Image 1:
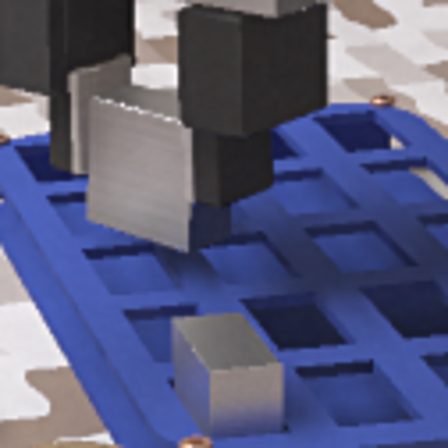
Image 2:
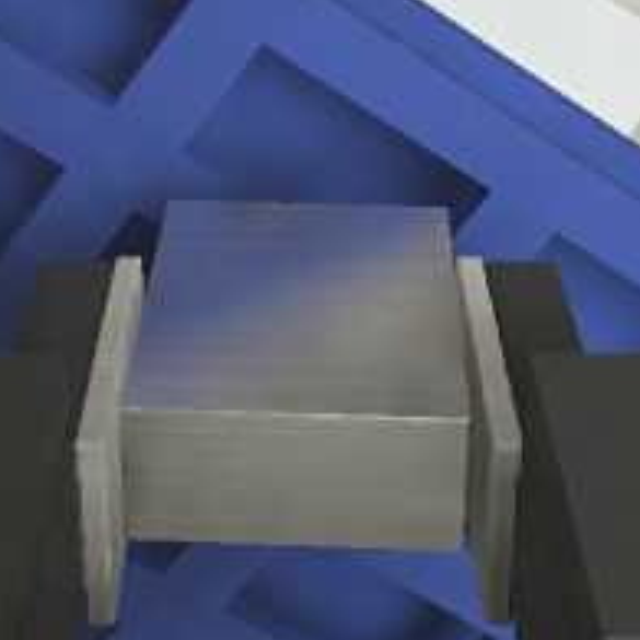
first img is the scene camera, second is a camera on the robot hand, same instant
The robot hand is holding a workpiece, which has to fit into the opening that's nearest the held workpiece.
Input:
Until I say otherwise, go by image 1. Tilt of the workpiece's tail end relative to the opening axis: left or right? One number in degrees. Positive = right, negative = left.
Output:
3
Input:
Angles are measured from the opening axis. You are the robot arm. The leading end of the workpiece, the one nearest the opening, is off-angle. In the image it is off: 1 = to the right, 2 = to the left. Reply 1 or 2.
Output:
2
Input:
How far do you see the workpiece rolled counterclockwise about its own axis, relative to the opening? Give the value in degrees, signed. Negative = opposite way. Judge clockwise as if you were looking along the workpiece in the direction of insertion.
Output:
35
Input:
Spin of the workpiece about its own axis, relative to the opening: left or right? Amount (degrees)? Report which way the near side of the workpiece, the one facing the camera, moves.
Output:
right, 35°
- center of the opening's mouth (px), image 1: (132, 268)
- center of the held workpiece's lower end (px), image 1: (158, 229)
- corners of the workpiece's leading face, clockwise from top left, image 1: (87, 221), (129, 206), (230, 237), (188, 253)
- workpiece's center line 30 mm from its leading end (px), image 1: (161, 107)
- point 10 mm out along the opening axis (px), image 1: (130, 228)
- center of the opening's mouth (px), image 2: (336, 171)
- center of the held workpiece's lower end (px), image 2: (307, 258)
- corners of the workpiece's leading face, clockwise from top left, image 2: (168, 198), (446, 205), (442, 317), (172, 309)
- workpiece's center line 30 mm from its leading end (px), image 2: (293, 473)
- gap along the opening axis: 9.1 mm
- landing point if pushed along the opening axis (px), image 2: (306, 211)
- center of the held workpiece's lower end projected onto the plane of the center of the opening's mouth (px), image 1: (159, 265)
